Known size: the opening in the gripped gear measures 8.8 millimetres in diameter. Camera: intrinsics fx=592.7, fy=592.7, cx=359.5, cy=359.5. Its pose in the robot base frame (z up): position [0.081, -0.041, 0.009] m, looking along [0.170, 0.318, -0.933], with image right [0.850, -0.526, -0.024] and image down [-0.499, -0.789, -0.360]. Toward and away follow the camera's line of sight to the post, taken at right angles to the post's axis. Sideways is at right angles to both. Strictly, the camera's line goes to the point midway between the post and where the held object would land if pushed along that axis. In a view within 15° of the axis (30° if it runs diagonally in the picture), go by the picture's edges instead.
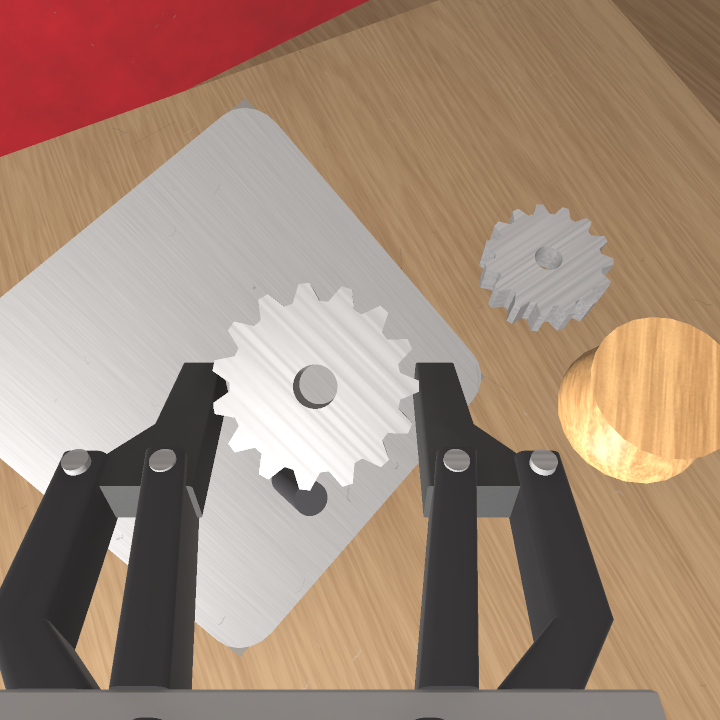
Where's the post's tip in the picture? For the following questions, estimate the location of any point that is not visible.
[311, 498]
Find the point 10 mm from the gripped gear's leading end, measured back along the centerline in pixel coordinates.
[316, 386]
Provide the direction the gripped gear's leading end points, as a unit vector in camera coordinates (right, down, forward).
[0.00, 0.00, 1.00]
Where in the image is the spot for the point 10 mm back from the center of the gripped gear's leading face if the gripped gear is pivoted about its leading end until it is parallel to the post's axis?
[333, 385]
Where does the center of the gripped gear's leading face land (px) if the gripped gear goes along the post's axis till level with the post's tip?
[310, 383]
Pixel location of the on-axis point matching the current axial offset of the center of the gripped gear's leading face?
[320, 506]
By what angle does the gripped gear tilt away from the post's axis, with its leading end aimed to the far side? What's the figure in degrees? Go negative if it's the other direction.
+18
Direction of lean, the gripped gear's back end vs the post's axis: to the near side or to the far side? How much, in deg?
near side, 18°
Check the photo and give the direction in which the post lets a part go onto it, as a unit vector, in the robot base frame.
[-0.14, 0.48, -0.87]
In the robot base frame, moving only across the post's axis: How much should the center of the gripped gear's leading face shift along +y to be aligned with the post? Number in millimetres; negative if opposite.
-21
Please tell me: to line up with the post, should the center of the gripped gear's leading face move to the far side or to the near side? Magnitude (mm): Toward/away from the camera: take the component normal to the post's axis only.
far side, 12 mm
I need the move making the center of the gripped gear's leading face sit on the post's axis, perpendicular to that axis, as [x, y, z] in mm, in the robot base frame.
[-13.1, -21.0, -9.5]
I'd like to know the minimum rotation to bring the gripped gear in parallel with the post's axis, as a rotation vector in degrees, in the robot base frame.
[10, 16, 7]
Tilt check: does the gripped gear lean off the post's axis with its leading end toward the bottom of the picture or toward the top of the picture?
up
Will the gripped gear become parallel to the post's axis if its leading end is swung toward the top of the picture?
no
